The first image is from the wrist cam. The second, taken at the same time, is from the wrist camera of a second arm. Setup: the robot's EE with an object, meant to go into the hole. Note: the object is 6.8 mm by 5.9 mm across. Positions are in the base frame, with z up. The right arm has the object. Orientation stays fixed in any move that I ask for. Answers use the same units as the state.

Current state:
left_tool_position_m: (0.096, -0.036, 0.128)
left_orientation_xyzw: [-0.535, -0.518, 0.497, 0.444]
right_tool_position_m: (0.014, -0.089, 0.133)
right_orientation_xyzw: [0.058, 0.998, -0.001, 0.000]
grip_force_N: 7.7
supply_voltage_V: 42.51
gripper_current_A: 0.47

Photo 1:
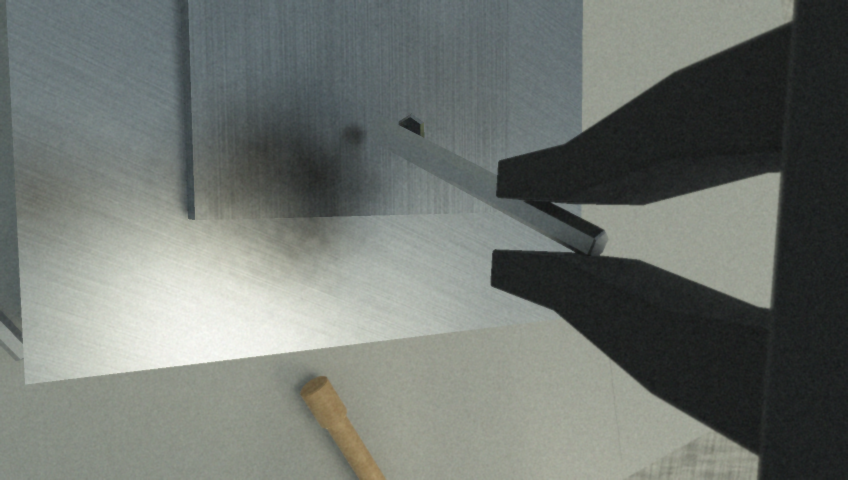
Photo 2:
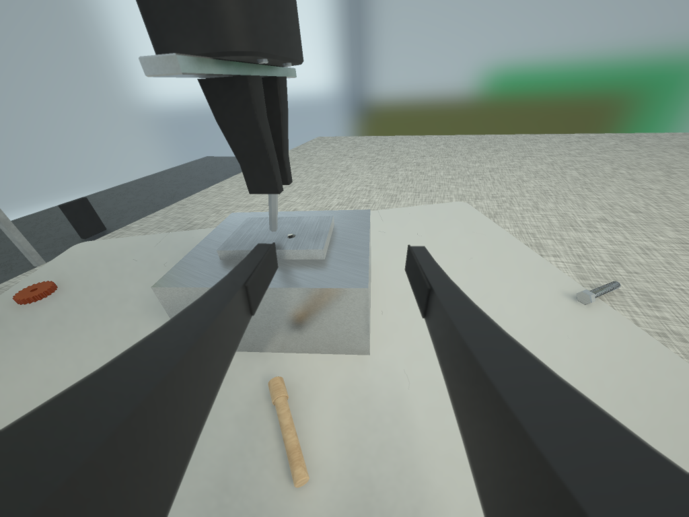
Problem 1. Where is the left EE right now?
(0.096, -0.036, 0.128)
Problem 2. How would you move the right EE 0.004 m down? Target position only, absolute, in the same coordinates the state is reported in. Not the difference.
(0.014, -0.089, 0.129)
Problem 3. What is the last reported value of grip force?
7.7 N
